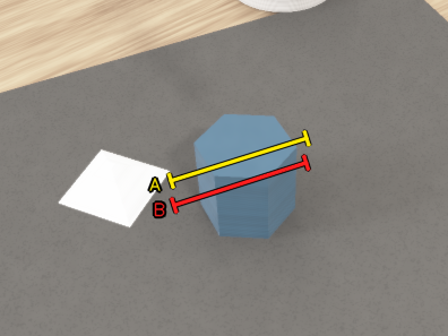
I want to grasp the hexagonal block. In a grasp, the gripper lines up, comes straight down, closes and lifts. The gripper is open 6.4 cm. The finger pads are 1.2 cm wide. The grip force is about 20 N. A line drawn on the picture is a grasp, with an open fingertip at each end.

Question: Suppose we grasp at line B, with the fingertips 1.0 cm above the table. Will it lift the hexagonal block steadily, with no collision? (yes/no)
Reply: yes
